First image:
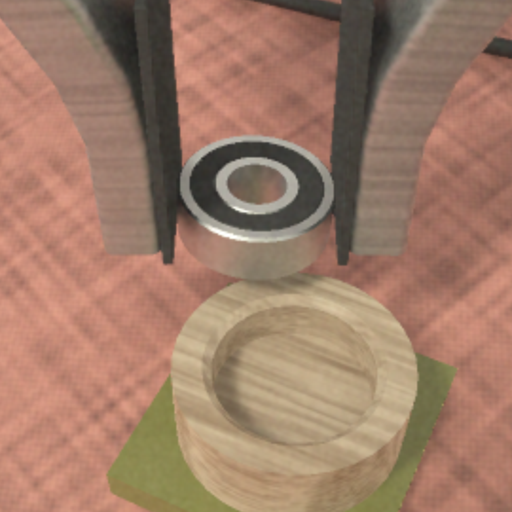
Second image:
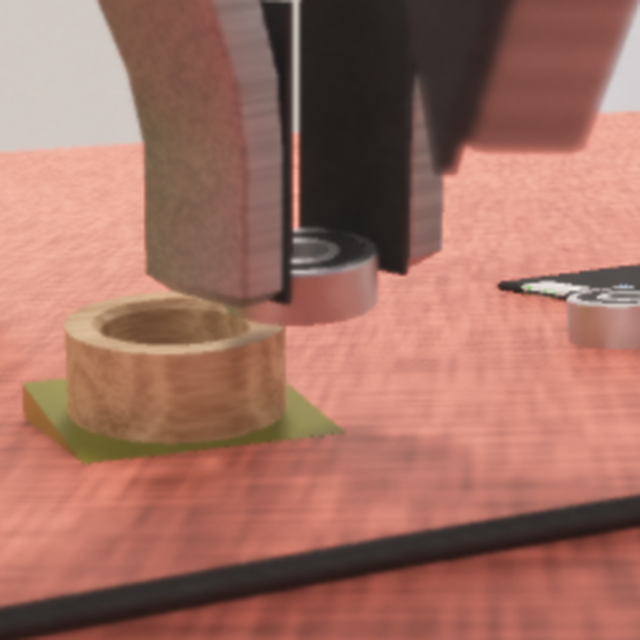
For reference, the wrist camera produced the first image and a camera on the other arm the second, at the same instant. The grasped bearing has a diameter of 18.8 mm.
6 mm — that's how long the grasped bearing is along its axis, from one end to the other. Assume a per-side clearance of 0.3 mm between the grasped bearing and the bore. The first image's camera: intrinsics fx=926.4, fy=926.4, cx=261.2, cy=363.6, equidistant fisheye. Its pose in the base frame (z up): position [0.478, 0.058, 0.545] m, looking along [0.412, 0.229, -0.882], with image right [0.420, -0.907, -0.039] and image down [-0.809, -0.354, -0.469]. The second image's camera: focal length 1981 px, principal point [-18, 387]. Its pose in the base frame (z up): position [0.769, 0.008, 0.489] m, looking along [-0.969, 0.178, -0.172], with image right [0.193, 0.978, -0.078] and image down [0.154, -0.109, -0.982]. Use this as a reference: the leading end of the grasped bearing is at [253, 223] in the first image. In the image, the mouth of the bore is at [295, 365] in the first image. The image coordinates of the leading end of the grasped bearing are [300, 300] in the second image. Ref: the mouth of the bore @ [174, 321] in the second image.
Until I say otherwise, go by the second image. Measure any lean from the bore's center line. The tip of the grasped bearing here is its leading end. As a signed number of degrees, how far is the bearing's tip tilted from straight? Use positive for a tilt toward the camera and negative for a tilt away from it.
-3°

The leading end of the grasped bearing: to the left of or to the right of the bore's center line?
right

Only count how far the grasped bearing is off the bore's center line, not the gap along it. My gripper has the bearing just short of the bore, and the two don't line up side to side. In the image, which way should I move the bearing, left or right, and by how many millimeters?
Left, 16 mm

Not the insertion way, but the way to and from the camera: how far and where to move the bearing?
9 mm farther from the camera

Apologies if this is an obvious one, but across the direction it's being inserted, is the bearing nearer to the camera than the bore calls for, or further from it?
nearer

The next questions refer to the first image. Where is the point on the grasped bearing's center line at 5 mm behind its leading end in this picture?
[256, 193]

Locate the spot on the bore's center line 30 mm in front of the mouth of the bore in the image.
[311, 173]

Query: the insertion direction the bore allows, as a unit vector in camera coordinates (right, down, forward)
[-0.02, 0.58, 0.81]

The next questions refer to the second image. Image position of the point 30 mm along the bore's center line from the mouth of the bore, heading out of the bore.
[169, 90]

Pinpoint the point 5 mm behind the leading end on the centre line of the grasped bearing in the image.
[299, 262]

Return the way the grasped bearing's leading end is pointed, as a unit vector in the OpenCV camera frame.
[0.07, 0.93, 0.36]

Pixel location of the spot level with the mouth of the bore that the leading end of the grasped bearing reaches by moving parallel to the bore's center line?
[300, 340]

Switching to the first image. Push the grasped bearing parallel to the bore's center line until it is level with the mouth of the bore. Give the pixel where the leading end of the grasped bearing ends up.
[253, 251]
